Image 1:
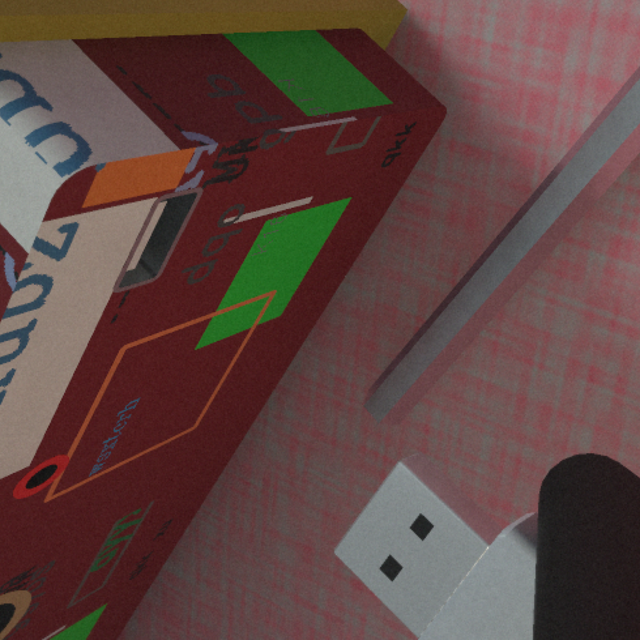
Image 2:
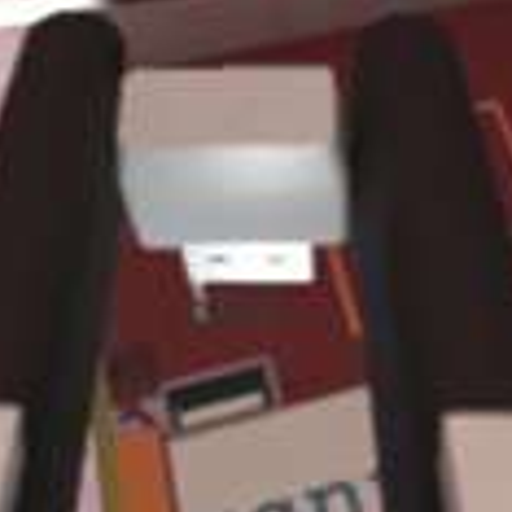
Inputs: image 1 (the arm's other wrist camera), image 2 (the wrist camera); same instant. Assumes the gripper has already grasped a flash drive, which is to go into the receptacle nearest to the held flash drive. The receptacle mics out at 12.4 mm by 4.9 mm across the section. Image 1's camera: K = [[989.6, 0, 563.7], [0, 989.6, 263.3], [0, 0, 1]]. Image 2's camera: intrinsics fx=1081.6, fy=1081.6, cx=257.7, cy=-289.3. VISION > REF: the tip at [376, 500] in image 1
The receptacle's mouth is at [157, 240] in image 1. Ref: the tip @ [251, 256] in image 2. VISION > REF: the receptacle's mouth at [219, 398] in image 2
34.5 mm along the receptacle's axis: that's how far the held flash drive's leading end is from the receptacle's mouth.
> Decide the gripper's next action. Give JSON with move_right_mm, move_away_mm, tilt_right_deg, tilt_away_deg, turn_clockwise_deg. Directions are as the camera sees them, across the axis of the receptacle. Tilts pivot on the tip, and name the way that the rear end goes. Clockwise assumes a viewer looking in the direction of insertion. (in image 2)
{"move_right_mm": -3.1, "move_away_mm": -1.2, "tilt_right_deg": 4, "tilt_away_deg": 4, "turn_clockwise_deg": -14}
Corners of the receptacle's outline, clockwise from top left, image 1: [159, 199], [198, 191], [155, 277], [117, 288]
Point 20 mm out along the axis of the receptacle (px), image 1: [288, 376]
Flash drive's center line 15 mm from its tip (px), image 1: [488, 609]
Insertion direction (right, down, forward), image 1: [-0.72, -0.67, 0.18]
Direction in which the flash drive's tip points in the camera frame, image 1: [-0.74, -0.61, 0.26]
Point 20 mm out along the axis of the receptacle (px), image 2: [219, 329]
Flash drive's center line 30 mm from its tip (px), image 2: [228, 112]
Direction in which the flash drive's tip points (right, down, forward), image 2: [0.06, 0.72, 0.69]
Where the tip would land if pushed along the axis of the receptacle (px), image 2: [246, 387]
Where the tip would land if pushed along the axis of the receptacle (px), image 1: [149, 262]
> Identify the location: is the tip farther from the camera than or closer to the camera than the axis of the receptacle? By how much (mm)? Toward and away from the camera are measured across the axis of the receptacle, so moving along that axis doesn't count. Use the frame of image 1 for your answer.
Farther, 2.6 mm
